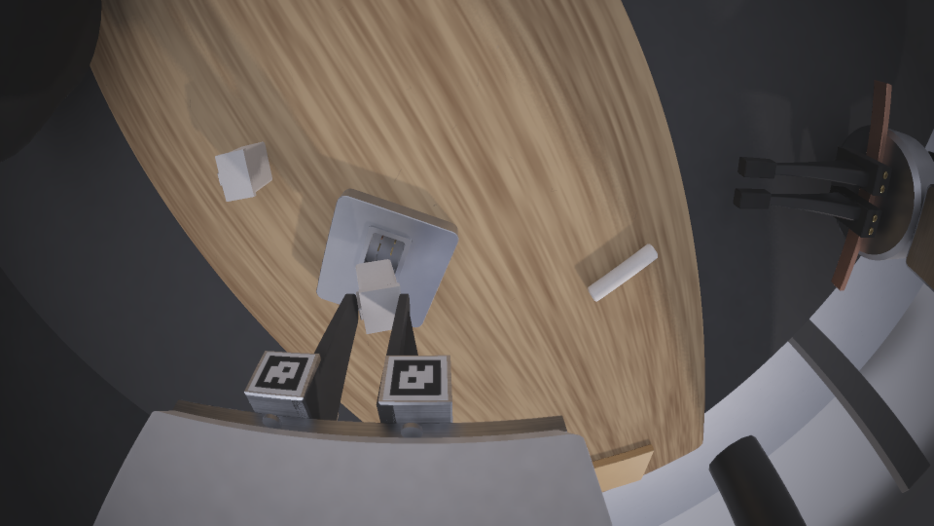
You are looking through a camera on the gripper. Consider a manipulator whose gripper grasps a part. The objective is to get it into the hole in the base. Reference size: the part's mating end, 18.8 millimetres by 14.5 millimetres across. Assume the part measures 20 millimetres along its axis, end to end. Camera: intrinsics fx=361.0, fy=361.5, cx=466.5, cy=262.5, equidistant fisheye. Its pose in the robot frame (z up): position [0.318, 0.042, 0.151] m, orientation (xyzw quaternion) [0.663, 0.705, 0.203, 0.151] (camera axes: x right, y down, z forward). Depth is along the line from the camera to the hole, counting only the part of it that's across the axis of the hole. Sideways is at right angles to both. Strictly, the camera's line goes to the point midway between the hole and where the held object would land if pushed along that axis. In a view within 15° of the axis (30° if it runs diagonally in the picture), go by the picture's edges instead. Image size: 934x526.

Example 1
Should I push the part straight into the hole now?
No. Swing the part's tail end 16.8° left, pivoting on its leading end. Roll it 21.1° clockwise, as seen from its tail end. Shift the part 4.9 mm closer to the camera. Then slide it straight in.
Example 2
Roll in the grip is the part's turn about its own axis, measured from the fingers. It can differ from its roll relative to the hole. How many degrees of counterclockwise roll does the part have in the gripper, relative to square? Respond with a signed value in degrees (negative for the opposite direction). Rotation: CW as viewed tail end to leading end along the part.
-0.8
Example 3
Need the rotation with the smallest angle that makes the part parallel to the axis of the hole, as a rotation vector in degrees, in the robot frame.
[17, -3, 0]
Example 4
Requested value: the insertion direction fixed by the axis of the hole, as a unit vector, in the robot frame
[0.00, 0.00, -1.00]
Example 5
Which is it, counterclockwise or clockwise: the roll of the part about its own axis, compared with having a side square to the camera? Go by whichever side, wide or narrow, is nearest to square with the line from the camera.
clockwise
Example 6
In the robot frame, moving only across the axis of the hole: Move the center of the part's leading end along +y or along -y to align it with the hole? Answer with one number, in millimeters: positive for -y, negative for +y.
-1.7
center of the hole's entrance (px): (383, 256)
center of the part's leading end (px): (375, 280)
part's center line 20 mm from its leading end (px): (382, 310)
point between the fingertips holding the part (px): (379, 302)
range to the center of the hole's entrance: 16.0 cm
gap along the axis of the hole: 12.7 mm
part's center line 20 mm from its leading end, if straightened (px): (366, 308)
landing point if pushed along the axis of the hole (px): (379, 265)
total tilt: 16.9°
